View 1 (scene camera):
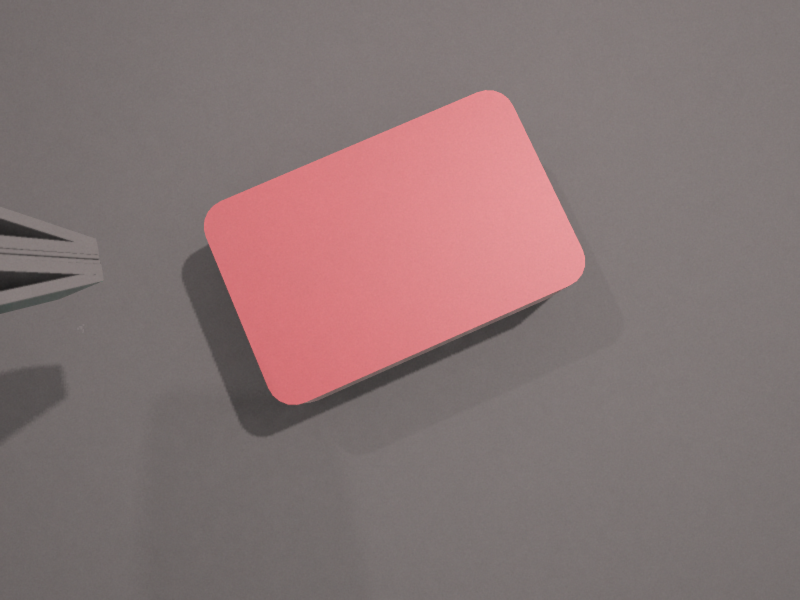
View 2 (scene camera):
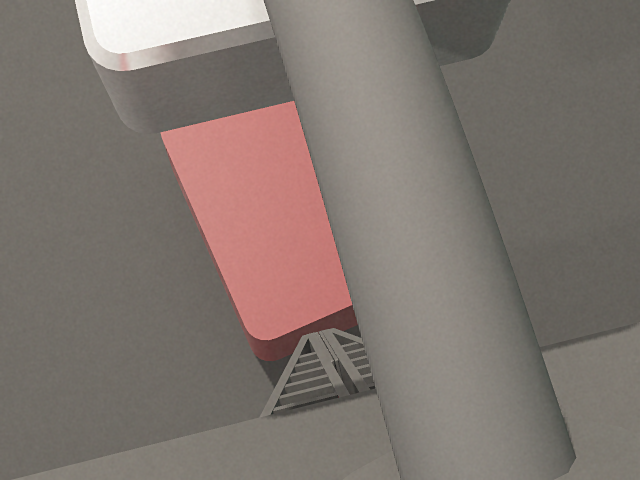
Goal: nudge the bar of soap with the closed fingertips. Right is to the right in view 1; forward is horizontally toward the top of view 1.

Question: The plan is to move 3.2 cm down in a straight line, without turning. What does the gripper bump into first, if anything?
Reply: Nothing
